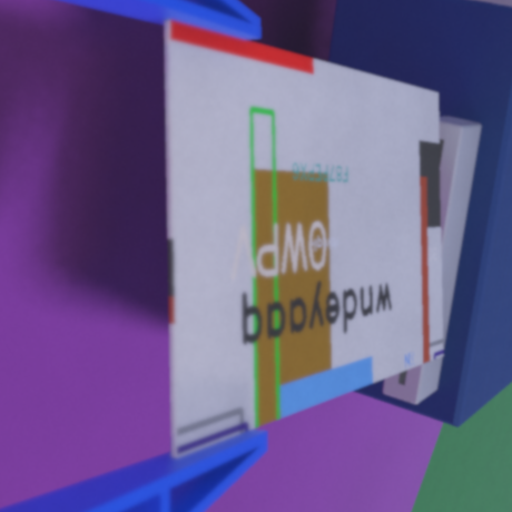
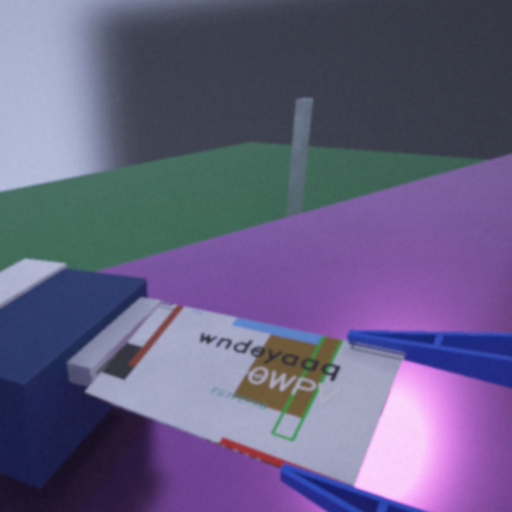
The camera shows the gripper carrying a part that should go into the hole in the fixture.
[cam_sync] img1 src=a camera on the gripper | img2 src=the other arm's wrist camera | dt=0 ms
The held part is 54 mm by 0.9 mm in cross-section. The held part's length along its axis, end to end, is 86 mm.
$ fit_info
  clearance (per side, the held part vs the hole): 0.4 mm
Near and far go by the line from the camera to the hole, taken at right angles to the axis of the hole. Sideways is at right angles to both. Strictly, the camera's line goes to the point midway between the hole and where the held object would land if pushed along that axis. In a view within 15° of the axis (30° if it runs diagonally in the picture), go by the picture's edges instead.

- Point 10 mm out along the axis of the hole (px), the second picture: (153, 344)
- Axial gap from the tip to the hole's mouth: 3.6 mm
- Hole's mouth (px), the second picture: (131, 339)
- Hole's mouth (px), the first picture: (420, 265)

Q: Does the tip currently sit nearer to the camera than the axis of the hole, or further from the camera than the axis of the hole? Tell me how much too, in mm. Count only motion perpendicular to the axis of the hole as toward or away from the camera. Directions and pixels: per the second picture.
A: 11.3 mm nearer

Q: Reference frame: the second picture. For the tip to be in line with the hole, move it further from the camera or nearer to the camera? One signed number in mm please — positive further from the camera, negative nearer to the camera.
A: 11.3

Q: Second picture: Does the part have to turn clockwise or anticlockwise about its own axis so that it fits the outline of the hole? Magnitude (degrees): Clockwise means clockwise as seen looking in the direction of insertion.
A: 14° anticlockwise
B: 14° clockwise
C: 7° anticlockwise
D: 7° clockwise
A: B

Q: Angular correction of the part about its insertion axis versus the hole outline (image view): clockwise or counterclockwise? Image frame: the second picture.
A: clockwise

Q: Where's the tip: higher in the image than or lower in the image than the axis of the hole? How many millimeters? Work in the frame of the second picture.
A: 2.1 mm lower

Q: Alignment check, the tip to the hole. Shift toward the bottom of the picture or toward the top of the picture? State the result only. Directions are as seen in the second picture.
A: Up
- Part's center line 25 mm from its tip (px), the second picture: (184, 360)
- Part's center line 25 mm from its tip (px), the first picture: (386, 226)
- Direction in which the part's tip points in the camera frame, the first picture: [0.35, 0.00, 0.94]
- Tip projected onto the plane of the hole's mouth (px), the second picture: (117, 342)
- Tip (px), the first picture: (439, 224)
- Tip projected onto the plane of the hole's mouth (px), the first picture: (446, 221)
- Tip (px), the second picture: (126, 344)

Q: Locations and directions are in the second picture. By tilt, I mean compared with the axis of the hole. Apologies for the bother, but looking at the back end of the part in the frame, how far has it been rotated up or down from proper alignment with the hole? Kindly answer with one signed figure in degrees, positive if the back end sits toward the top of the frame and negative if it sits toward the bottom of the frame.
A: -4°

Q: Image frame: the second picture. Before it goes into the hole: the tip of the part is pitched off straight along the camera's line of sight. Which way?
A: Away from the lens

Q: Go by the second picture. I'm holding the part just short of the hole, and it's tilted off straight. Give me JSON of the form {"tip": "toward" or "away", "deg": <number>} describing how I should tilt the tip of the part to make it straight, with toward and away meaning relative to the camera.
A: {"tip": "toward", "deg": 7}
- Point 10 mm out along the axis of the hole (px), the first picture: (399, 274)
